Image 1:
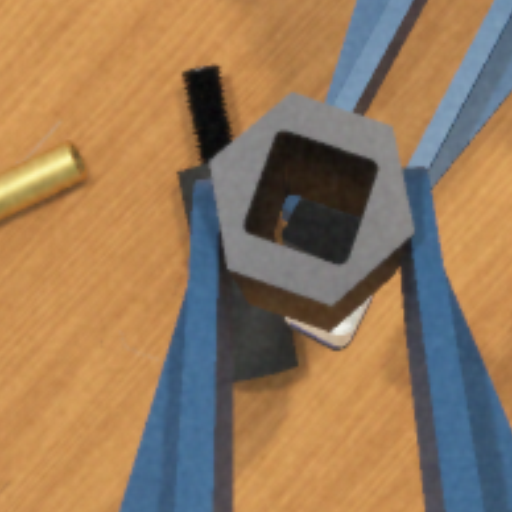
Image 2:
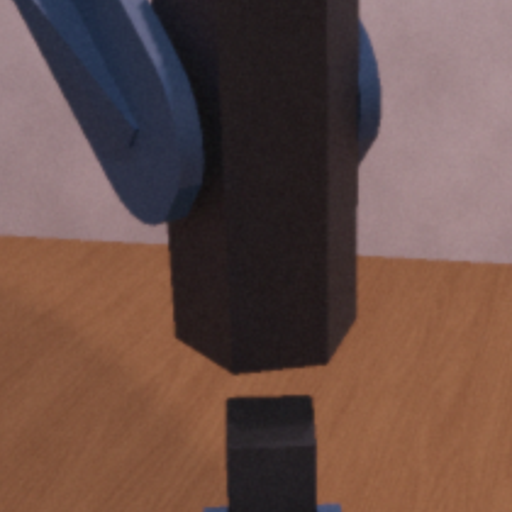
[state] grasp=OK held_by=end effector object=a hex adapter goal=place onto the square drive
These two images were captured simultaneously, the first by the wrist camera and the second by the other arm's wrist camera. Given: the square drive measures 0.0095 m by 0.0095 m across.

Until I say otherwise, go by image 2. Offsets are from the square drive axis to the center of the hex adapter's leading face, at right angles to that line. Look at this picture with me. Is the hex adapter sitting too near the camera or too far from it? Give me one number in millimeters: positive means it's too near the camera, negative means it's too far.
-4.8 mm

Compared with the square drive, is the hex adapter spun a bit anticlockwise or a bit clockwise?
anticlockwise

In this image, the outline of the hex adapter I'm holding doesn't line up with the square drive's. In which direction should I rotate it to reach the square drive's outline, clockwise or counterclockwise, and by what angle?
Clockwise, 9°.

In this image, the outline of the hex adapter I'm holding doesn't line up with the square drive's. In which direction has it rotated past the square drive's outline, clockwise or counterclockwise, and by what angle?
Counterclockwise, 9°.
